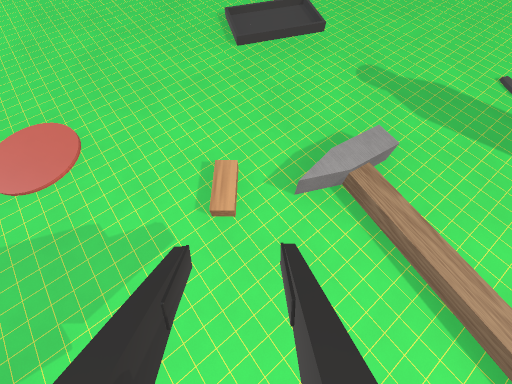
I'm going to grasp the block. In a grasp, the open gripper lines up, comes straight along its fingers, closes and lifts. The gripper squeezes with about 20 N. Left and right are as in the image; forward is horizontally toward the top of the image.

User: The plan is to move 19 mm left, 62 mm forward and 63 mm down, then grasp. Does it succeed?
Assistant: Yes

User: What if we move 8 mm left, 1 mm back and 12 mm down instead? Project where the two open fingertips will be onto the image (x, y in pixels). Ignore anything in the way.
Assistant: (181, 263) and (263, 261)

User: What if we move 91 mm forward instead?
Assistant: (208, 119) and (273, 117)

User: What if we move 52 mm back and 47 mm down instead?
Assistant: (199, 367) and (277, 365)

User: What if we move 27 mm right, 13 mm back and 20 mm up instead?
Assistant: (243, 277) and (356, 274)

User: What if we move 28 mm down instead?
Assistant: (202, 266) and (276, 264)

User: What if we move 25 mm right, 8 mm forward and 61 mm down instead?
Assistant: (246, 263) and (305, 261)

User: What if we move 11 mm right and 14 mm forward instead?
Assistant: (215, 228) and (299, 226)

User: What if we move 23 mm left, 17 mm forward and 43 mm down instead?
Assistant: (177, 245) and (240, 243)
